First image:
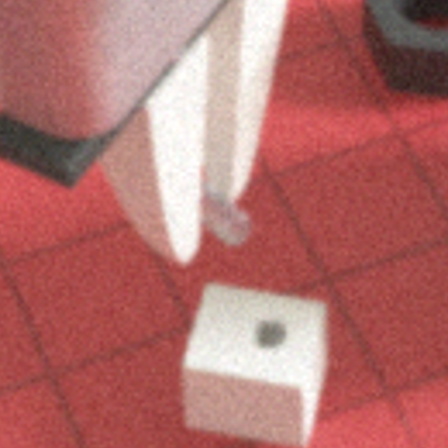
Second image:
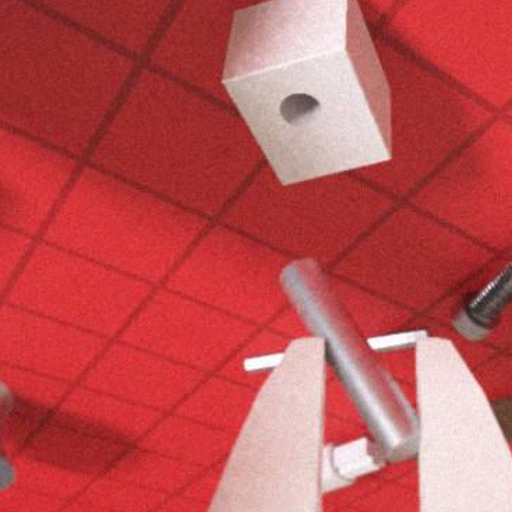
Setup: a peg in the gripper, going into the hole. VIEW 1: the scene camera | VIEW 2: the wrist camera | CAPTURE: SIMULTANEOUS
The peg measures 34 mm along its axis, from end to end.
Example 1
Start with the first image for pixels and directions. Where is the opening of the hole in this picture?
(269, 334)

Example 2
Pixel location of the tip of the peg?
(235, 228)

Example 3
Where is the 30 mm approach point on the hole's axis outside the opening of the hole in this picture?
(266, 242)

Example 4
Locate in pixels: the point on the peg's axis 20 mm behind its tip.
(204, 203)

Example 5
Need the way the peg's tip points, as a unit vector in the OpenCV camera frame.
[0.33, 0.41, 0.85]

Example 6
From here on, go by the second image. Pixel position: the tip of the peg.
(298, 272)

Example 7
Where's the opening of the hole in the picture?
(301, 110)

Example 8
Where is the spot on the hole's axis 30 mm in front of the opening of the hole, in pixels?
(290, 240)

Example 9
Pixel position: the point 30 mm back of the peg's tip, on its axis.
(393, 423)

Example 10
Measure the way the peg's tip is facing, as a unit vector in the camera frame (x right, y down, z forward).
[-0.49, -0.72, 0.50]

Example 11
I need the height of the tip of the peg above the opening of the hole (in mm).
31 mm

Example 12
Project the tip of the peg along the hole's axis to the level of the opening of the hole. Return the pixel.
(307, 141)

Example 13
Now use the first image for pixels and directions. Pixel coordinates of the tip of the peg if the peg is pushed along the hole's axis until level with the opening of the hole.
(239, 322)

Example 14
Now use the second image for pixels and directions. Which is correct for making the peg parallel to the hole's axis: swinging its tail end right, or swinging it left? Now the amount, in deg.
Left, 29°

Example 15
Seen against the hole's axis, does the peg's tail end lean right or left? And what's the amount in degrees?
Right, 29°

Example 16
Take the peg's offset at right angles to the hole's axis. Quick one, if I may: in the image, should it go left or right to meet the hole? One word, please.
left

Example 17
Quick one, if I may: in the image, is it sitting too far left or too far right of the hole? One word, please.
right

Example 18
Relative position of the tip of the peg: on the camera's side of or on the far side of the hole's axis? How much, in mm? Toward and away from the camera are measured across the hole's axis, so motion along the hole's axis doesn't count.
Far side, 7 mm

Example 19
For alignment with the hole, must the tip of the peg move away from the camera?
No

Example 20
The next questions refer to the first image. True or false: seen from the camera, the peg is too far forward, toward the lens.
False

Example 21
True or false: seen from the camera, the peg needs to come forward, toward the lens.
True

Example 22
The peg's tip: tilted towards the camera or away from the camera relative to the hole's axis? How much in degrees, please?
Away, 24°
